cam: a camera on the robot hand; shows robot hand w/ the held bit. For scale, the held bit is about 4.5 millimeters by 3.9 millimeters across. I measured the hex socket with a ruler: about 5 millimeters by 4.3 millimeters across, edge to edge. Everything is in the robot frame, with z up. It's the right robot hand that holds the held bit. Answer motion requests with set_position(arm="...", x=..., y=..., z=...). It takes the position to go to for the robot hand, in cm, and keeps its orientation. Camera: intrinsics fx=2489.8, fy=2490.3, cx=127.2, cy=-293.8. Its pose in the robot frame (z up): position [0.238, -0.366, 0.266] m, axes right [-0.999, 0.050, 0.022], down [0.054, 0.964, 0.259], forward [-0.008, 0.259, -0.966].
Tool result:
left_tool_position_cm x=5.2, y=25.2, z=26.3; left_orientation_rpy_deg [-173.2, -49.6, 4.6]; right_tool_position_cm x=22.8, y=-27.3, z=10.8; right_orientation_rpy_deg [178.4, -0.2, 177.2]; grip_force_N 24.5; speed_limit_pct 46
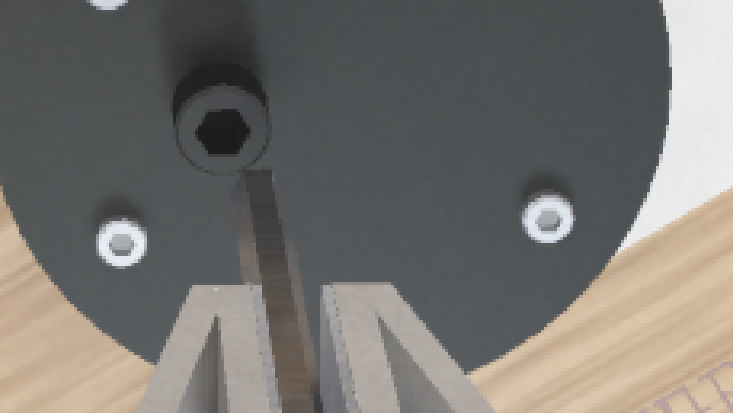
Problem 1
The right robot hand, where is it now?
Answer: x=22.8, y=-27.3, z=10.8

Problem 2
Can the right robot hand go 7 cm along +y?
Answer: set_position(arm="right", x=22.8, y=-20.3, z=10.8)

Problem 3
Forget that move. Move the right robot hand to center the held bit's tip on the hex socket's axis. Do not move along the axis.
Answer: set_position(arm="right", x=23.0, y=-27.5, z=10.8)

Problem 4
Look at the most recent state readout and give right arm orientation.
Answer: [178.4, -0.2, 177.2]
